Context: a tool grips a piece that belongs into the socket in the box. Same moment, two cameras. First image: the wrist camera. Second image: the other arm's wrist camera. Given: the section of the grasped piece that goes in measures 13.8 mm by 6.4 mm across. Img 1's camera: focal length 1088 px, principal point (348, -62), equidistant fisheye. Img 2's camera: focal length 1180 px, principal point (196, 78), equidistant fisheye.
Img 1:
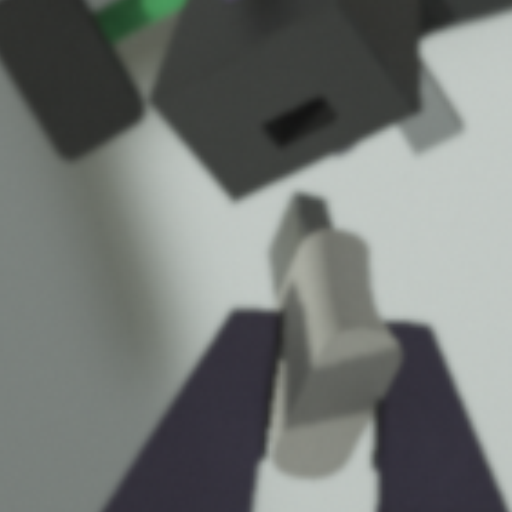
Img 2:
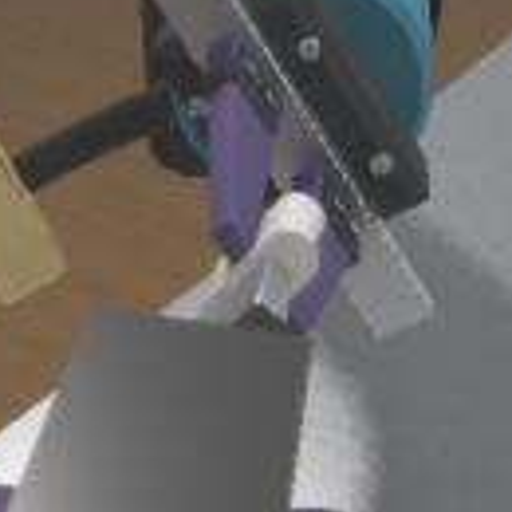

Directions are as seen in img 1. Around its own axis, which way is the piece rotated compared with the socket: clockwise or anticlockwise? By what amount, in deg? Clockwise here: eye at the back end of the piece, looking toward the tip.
Anticlockwise, 35.7°

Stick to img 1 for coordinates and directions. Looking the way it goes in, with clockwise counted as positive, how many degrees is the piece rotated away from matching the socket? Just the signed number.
-35.7

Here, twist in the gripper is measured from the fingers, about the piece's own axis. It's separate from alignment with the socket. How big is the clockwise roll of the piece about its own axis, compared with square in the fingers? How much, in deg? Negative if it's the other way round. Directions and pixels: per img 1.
17.0

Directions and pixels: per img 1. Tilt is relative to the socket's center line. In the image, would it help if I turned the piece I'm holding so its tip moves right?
Yes

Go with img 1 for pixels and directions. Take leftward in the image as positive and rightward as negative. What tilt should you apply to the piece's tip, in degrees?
-9.9°

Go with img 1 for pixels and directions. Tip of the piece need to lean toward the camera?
Yes

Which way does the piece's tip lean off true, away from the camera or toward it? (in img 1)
Away

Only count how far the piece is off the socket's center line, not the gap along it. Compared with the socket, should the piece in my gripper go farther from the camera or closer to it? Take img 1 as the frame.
It should go farther from the camera.
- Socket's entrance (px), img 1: (300, 123)
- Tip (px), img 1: (296, 225)
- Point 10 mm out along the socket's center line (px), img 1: (296, 153)
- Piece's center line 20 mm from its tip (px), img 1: (311, 296)
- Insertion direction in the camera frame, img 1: [0.04, -0.41, 0.91]
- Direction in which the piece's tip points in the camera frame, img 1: [-0.15, -0.30, 0.94]
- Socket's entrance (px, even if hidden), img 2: (220, 454)
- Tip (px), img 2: (245, 336)
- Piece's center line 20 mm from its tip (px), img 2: (256, 293)
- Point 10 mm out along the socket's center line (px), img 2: (230, 410)
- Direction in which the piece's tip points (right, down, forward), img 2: [-0.14, 0.18, -0.97]
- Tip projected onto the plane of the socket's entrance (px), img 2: (217, 466)
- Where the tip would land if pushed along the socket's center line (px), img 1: (310, 117)

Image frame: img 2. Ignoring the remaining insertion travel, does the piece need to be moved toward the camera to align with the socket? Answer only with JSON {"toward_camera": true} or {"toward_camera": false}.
{"toward_camera": true}
